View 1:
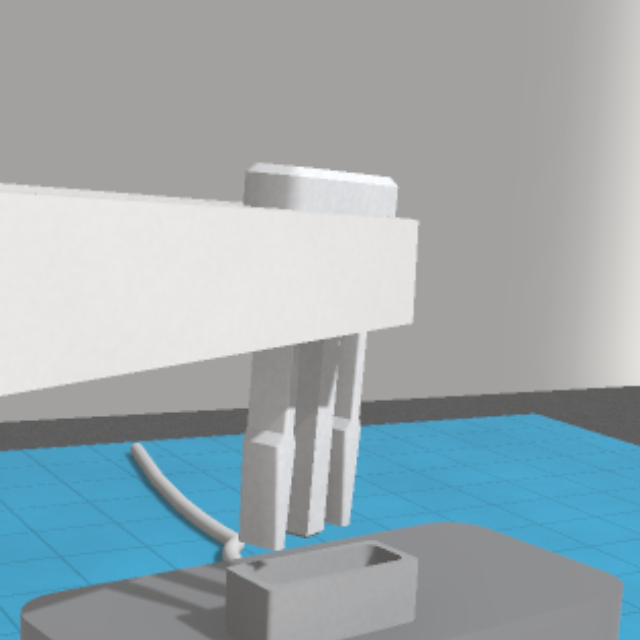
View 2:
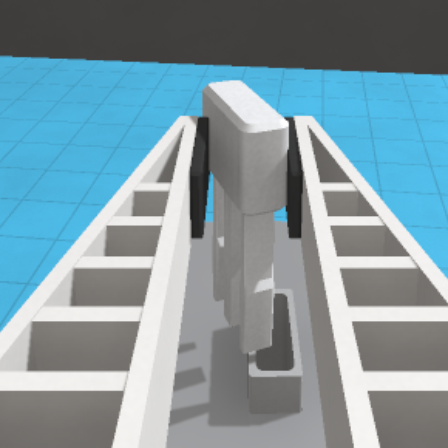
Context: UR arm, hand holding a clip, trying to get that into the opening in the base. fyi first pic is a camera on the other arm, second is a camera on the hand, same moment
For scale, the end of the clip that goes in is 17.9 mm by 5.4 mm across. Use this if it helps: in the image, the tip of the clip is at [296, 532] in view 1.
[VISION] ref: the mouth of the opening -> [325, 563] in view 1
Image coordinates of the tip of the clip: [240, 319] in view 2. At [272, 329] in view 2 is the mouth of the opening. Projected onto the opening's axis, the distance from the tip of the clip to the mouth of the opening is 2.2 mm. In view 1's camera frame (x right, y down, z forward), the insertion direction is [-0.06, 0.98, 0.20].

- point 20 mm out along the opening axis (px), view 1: [333, 395]
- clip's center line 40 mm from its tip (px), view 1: [324, 194]
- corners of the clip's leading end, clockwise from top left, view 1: [237, 541], [313, 515], [350, 524], [276, 551]
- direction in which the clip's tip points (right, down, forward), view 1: [-0.10, 0.98, 0.18]
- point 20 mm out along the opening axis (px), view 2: [274, 234]
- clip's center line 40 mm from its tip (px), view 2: [242, 115]
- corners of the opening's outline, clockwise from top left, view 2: [253, 293], [286, 293], [295, 370], [256, 371]
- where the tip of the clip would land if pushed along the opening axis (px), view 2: [240, 329]
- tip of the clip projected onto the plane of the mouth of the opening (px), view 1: [295, 549]
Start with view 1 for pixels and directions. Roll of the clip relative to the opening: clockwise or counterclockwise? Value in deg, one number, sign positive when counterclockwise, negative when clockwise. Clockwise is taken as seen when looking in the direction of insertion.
+21
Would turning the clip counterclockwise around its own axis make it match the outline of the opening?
no
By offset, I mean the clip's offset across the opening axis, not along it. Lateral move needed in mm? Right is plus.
3.6 mm
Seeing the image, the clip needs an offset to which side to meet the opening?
The right
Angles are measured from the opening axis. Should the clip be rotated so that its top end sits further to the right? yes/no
no
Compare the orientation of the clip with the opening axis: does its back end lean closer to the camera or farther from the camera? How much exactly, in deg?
farther, 1°
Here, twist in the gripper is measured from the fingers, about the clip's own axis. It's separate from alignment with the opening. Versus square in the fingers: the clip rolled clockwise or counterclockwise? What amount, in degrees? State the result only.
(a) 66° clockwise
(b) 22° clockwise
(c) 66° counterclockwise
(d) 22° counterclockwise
d
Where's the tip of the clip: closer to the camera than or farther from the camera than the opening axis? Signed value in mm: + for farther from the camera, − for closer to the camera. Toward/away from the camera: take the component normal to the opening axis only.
+4.6
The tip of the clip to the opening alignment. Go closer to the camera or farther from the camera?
closer
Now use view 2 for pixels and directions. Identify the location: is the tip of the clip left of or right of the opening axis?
left
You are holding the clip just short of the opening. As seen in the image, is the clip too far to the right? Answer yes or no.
No
